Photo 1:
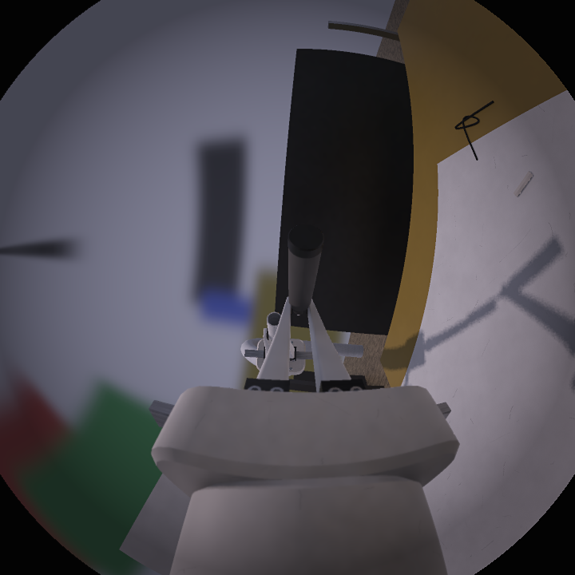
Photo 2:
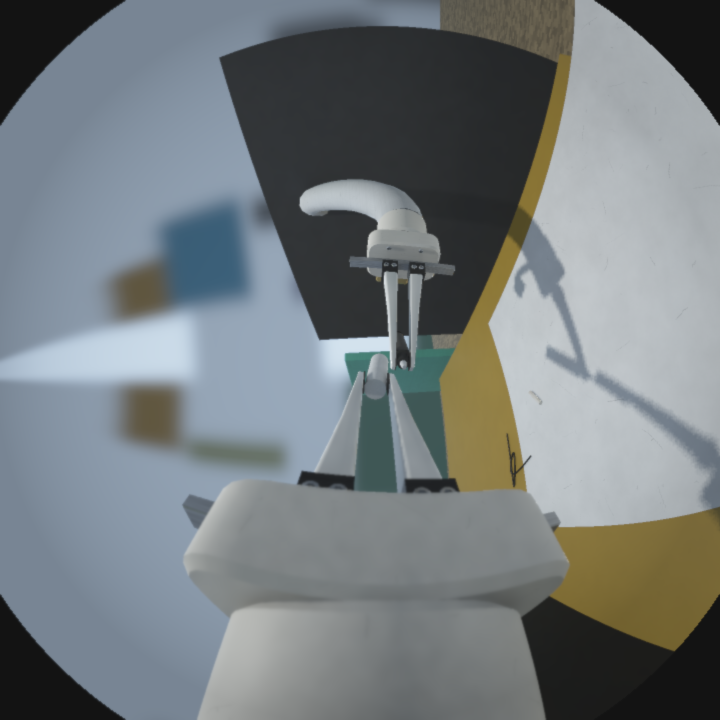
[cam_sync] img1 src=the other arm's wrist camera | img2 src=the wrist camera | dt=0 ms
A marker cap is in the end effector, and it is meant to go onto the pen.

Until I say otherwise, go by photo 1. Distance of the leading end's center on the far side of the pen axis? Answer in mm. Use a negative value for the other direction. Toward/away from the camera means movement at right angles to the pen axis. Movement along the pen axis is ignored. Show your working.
Photo 1: leading end at [274, 319], pen at [298, 313]
Photo 2: leading end at [379, 361], pen at [404, 367]
Let g be the gap along the axis, d the offset away from photo 1's camera, and s the offset to the right in photo 1
s ≈ -21.3 mm
In photo 1 it looks 7.4 mm out along the axis: 0.38 g - 0.92 d - 0.14 s = 7.4
In photo 2 it looks -9.5 mm out along the axis: 0.36 g + 0.86 d + 0.37 s = -9.5
Solving: g = 3.5 mm, d = -3.4 mm
Answer: -3.4
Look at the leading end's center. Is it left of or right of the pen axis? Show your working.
Leading end at [274, 319], pen at [298, 313]
Gap along the axis ≈ 3.5 mm
Pushed straight on, it lands at [274, 317]
Its miss has a component of 24.2 px left
Scale that way ≈ 1.14 px/mm
Offset = 24.2 / 1.14 = 21.2 mm
Answer: Left
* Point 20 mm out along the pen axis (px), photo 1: [297, 321]
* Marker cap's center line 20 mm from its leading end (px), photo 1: [274, 326]
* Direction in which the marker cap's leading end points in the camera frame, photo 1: [0.05, -0.47, -0.88]
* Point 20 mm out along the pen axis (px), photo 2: [406, 376]
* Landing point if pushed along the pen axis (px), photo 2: [379, 360]
